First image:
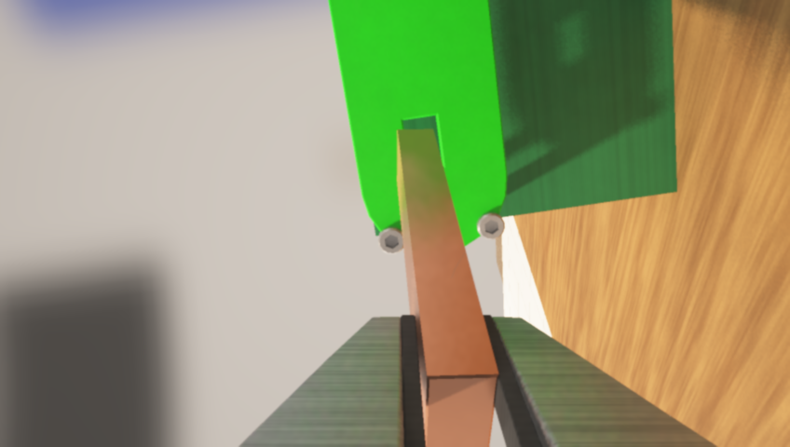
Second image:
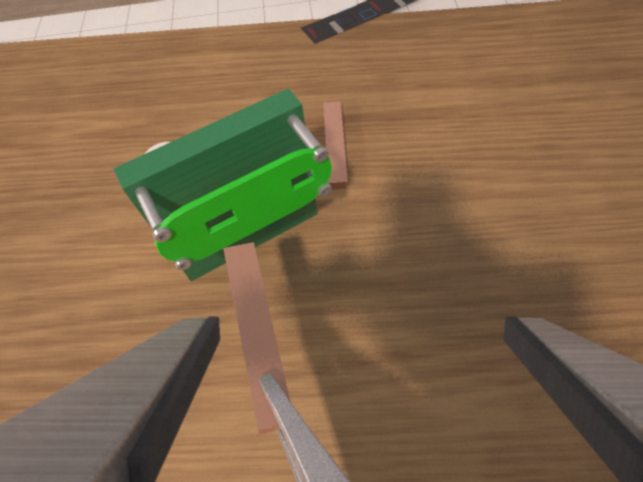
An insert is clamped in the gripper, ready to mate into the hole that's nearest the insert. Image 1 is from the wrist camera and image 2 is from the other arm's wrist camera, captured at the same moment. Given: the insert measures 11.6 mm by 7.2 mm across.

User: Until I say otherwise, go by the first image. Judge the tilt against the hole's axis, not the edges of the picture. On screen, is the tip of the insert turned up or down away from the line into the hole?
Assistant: up

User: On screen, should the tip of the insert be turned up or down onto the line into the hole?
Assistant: down

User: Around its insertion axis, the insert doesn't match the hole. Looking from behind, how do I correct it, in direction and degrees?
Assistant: Counter-clockwise by 9°

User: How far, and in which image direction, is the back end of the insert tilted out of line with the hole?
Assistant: 2° to the right

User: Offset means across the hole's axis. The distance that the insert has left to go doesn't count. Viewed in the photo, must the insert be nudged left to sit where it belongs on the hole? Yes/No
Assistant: No

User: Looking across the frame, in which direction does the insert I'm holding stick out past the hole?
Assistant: To the left.

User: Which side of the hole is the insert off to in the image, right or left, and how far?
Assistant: Left, 2.6 mm
